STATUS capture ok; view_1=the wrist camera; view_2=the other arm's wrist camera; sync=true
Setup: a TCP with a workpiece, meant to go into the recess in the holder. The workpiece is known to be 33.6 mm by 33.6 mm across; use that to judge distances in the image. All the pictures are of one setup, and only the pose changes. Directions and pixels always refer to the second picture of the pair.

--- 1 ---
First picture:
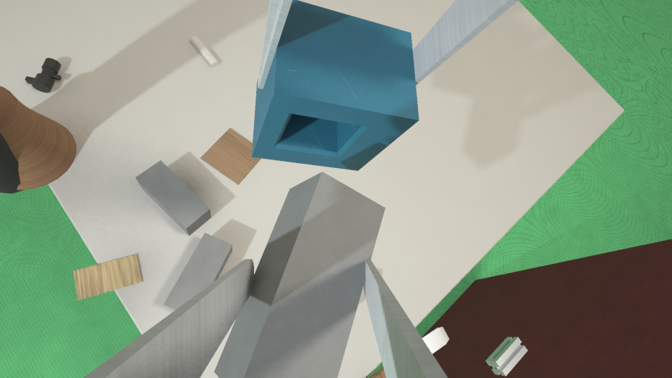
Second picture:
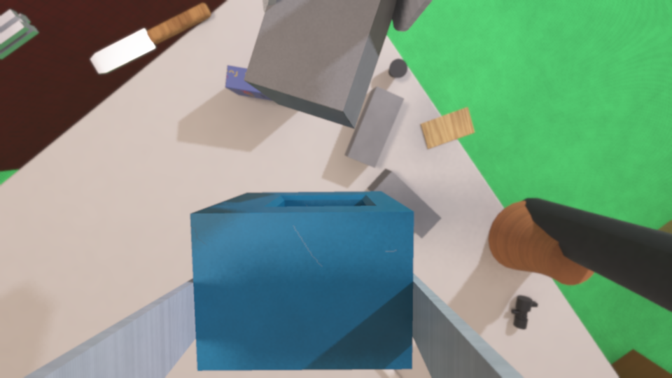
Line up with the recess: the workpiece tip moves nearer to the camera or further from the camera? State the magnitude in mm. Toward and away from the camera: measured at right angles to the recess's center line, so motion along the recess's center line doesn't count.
10.8 mm further
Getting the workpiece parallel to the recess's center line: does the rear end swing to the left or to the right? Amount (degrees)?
19 deg left
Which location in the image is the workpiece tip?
(305, 107)
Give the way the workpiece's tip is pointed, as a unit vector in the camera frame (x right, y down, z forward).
[-0.32, 0.94, 0.08]

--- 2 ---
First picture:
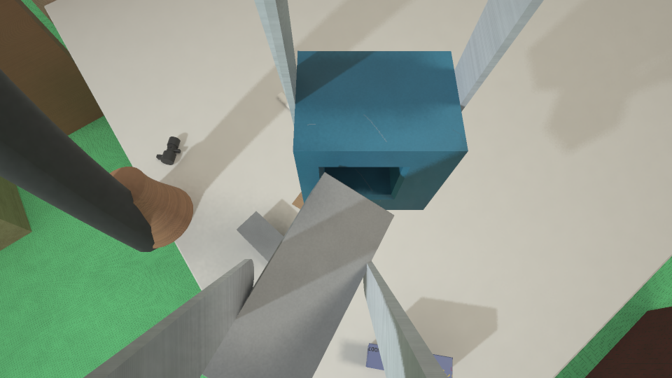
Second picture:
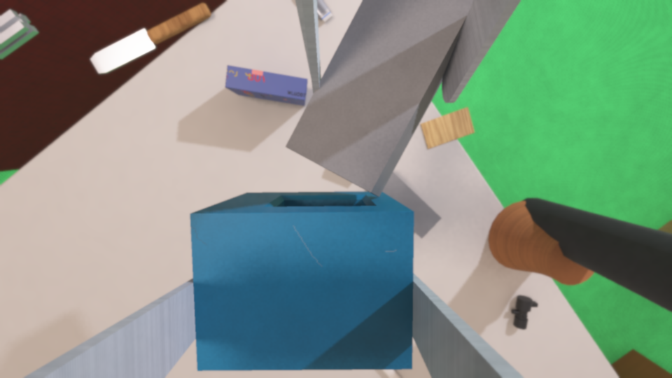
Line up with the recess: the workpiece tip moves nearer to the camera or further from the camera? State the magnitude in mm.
4.5 mm further
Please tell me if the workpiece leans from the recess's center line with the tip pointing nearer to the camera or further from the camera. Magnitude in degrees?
2 deg nearer
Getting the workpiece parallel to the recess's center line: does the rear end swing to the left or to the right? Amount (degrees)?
29 deg left
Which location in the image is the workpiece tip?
(336, 174)
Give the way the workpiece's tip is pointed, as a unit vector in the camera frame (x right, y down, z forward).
[-0.47, 0.88, 0.05]

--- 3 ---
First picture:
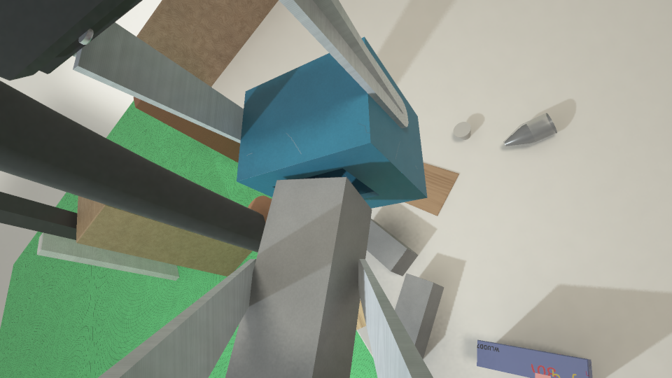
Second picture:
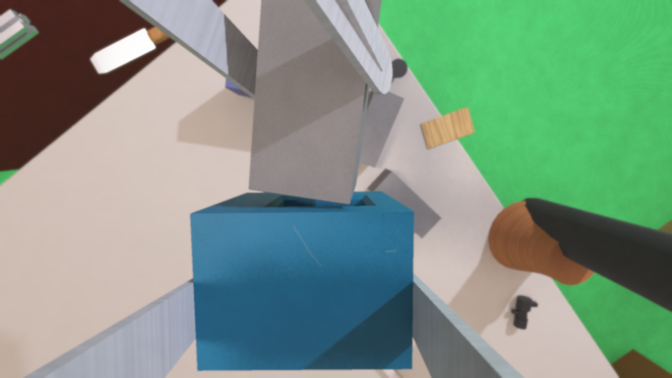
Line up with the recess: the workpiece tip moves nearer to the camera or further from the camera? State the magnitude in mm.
8.6 mm further
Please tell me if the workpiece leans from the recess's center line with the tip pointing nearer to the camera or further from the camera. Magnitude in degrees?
8 deg further
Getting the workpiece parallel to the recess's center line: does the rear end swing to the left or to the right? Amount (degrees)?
7 deg left
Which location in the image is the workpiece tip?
(308, 187)
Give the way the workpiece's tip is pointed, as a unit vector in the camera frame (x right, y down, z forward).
[-0.12, 0.97, 0.22]
